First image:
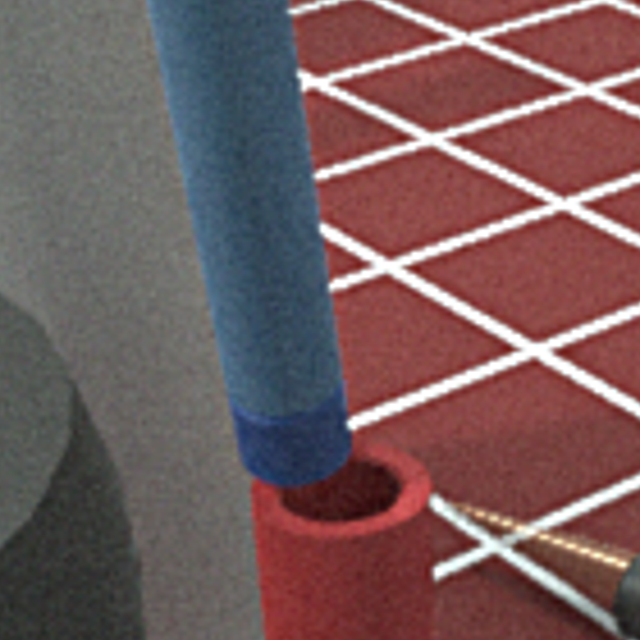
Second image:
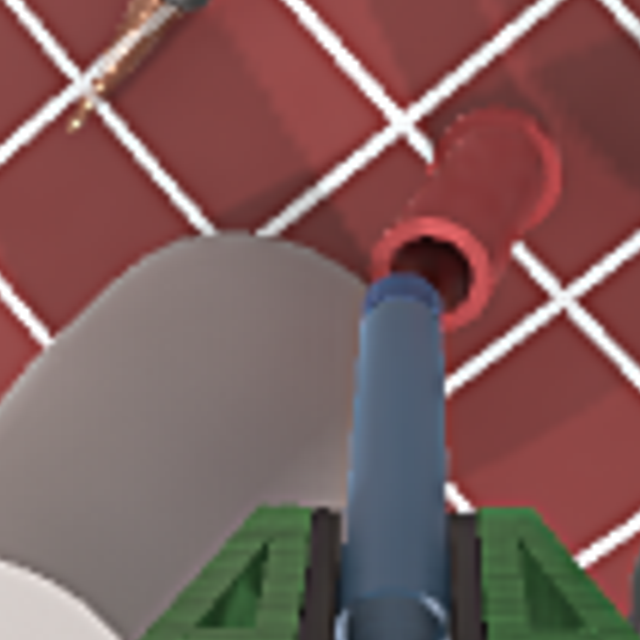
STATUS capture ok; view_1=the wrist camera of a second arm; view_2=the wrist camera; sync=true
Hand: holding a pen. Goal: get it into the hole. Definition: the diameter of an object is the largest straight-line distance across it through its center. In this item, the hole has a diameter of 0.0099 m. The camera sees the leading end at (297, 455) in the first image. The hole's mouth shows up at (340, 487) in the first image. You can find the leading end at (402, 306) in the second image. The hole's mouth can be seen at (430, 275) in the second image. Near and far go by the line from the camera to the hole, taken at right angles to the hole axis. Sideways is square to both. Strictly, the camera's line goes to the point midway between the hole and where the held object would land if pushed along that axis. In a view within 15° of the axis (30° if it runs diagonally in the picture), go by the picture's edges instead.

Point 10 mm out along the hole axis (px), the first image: (333, 377)
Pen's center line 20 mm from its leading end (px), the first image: (263, 258)
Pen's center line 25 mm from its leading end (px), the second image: (400, 393)
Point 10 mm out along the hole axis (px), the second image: (412, 303)
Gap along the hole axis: 1 mm
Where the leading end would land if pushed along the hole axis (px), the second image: (404, 303)
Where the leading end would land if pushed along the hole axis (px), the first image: (298, 465)

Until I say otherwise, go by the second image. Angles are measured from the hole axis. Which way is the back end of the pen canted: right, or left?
It's canted right.

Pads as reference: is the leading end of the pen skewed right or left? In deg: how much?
0 degrees

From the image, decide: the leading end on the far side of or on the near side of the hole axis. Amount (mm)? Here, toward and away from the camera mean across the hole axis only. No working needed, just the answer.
5 mm to the far side
